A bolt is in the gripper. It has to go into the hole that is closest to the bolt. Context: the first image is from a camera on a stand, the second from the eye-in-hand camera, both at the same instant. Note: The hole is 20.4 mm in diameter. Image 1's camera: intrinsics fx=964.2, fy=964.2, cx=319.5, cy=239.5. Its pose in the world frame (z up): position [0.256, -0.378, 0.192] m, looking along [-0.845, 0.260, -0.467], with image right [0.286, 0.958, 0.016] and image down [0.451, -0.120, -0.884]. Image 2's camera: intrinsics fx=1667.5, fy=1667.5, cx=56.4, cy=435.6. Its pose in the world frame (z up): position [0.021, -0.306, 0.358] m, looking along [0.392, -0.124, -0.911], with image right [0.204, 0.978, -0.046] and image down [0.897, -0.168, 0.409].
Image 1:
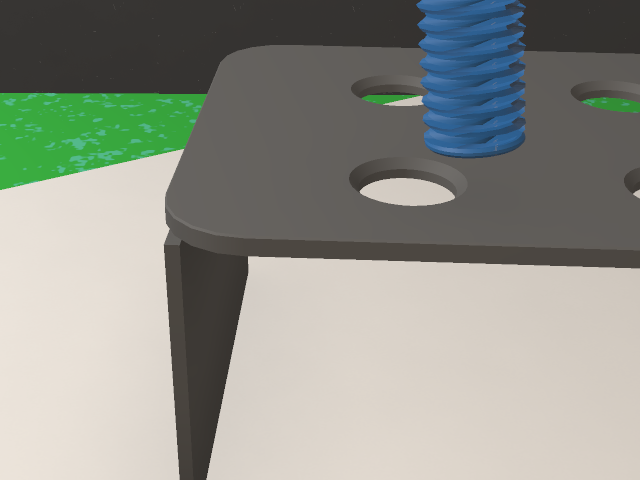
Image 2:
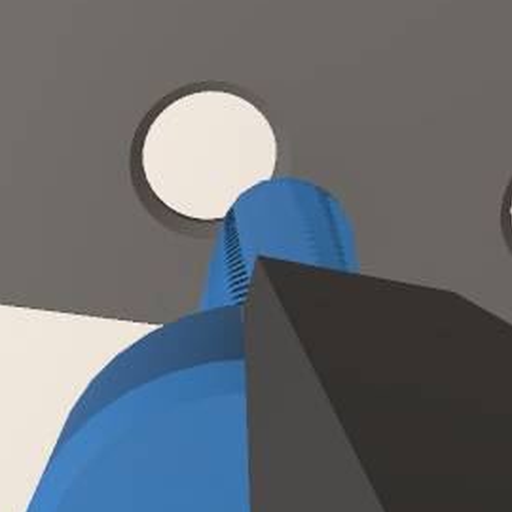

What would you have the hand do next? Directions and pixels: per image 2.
Tilt the bolt's rear end 4.4° to the right and 6.1° away from the viewer, pivoting on its leading end. Move the bolt 8.4 mm to the left and 11.3 mm toward the viewer. Then guide it straight in.

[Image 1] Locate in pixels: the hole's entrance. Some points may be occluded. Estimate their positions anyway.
[408, 180]

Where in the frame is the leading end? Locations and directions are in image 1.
[474, 143]

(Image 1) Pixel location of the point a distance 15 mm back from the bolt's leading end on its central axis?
[472, 66]

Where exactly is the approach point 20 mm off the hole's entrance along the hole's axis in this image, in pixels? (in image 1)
[414, 87]

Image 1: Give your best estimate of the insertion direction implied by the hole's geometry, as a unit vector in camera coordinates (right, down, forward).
[-0.02, 0.88, 0.47]

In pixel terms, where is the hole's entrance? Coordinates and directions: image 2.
[210, 161]

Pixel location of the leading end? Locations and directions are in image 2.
[285, 242]

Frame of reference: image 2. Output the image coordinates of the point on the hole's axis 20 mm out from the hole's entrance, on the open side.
[215, 198]

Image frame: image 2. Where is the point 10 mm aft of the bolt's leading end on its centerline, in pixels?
[284, 258]

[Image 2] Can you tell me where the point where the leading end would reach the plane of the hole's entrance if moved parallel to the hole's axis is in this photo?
[279, 219]

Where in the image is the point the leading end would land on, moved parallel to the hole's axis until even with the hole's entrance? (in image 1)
[469, 197]
